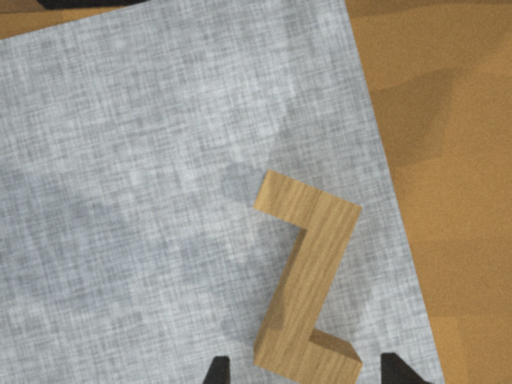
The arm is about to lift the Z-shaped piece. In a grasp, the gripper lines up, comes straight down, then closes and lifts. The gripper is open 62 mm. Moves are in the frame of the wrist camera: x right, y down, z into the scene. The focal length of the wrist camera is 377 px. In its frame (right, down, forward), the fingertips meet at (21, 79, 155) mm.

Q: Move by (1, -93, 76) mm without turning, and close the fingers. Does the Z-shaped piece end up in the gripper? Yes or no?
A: No

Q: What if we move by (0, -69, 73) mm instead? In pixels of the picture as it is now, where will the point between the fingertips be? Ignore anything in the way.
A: (289, 208)
